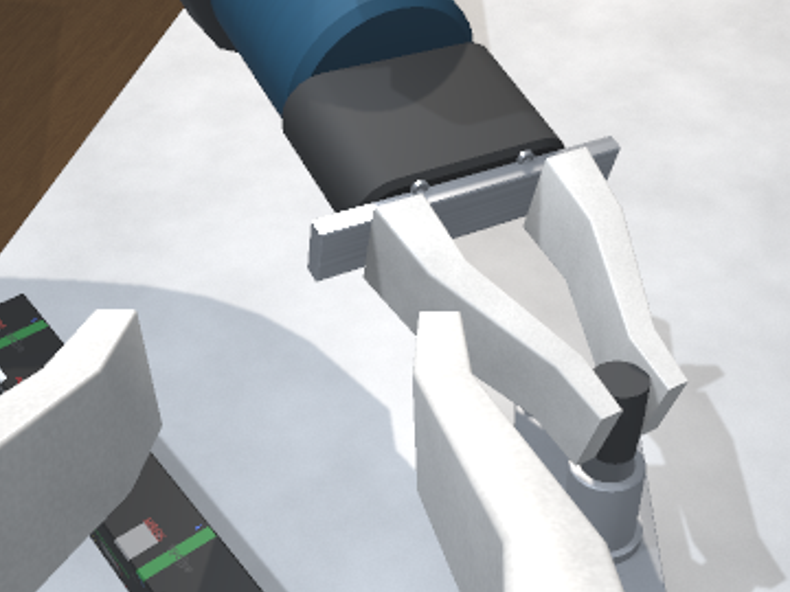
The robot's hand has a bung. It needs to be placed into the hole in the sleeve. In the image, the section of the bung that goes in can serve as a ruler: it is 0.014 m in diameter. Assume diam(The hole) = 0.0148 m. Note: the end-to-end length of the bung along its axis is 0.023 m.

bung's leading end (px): (612, 448)
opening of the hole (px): (607, 462)
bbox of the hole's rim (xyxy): [578, 443, 635, 482]
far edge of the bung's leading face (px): (614, 433)
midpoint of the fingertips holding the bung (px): (631, 424)
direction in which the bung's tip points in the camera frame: [0.00, 0.79, 0.61]
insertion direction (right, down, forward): [-0.03, 0.77, 0.64]
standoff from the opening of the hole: 0.0041 m
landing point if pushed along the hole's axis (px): (611, 460)
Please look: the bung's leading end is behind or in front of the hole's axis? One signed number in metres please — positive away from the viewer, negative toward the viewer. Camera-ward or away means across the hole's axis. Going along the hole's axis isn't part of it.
0.0011
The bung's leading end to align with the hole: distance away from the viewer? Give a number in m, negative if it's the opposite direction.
-0.0011
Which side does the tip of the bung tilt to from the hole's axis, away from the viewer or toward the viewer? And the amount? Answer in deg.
toward, 2 degrees
